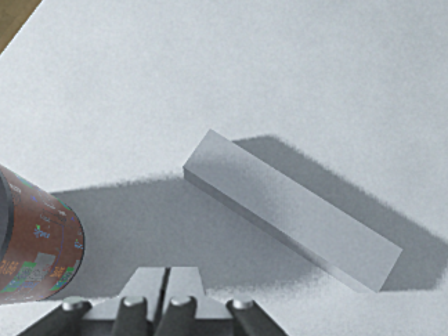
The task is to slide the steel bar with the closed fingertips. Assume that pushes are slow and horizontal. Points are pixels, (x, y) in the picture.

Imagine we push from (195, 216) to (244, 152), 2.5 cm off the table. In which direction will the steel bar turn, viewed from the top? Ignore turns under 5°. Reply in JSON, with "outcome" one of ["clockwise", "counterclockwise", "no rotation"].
{"outcome": "clockwise"}
